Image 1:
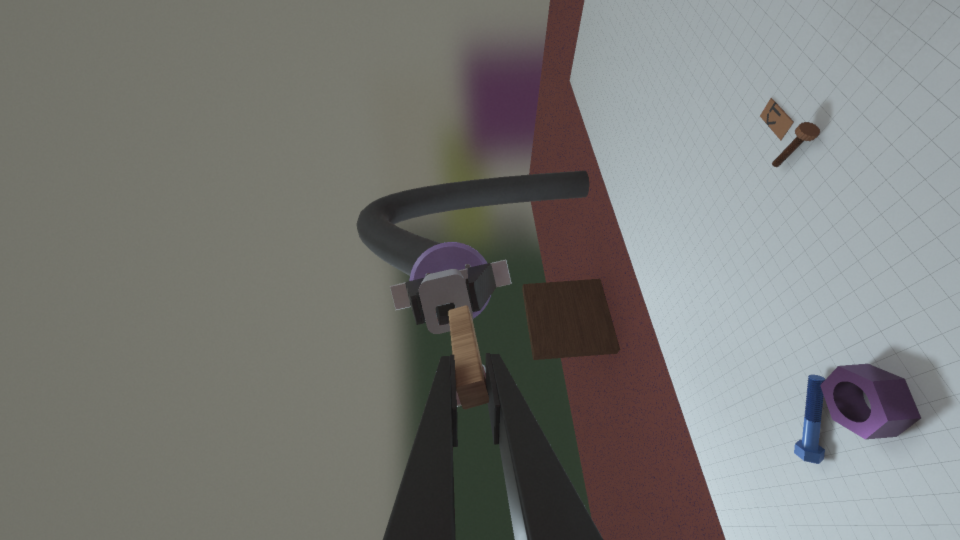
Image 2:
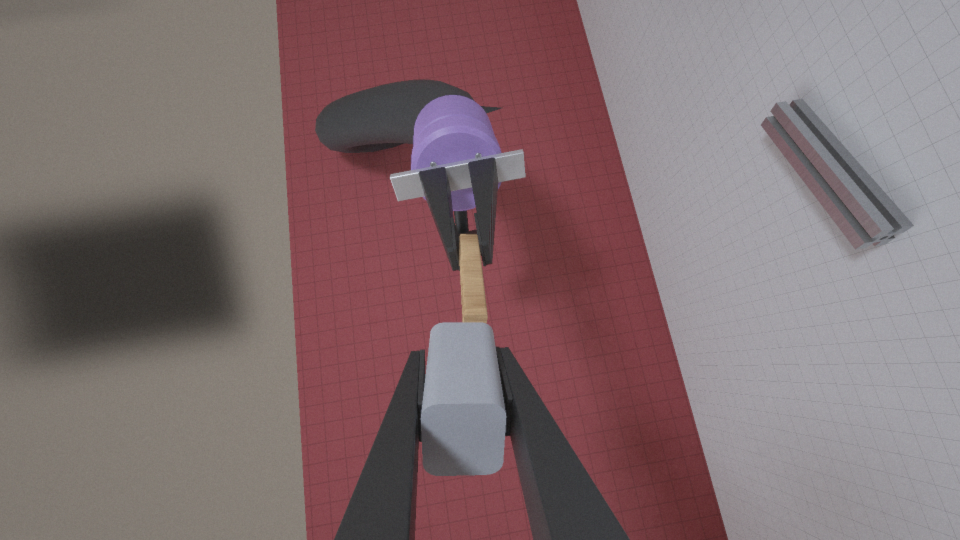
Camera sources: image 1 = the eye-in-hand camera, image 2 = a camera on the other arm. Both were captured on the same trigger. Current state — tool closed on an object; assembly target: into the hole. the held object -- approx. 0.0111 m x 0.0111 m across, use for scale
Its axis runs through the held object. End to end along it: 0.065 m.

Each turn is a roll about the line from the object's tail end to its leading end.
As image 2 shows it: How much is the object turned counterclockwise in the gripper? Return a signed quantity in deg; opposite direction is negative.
-15
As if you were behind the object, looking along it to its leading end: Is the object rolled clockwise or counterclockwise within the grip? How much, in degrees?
counterclockwise, 15 deg
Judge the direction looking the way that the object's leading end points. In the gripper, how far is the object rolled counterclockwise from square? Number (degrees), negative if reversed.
15
